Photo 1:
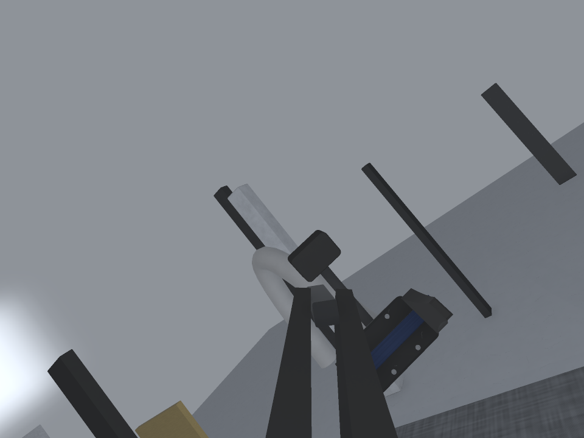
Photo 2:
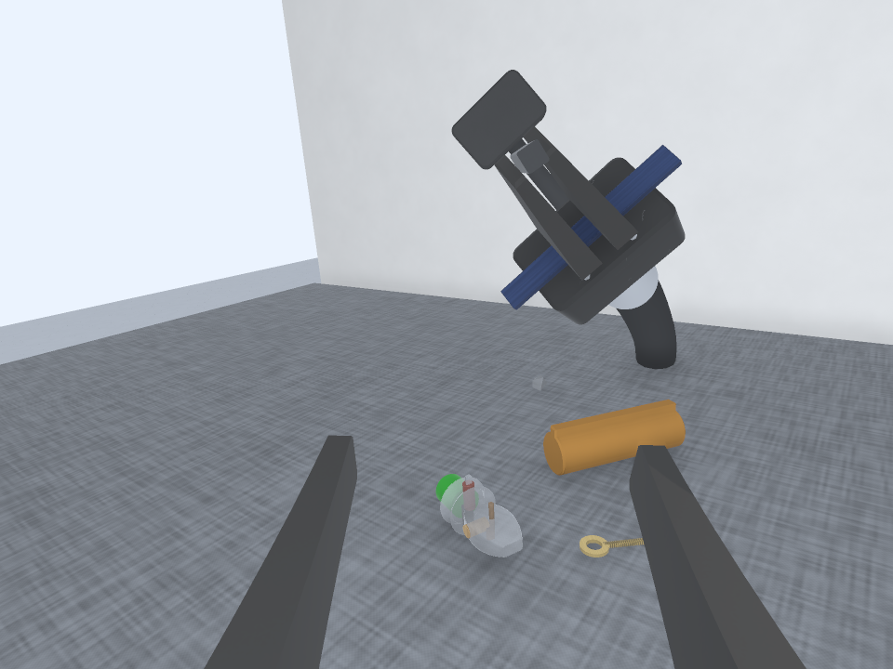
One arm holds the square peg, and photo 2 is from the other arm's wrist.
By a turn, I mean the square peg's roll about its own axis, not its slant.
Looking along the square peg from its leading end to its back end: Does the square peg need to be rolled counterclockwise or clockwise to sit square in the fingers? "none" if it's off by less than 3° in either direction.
Counterclockwise
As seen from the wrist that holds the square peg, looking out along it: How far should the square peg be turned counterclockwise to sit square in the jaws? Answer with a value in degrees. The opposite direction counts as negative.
-10
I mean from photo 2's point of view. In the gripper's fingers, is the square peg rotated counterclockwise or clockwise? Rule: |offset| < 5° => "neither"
Clockwise
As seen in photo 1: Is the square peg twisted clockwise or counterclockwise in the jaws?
Counterclockwise
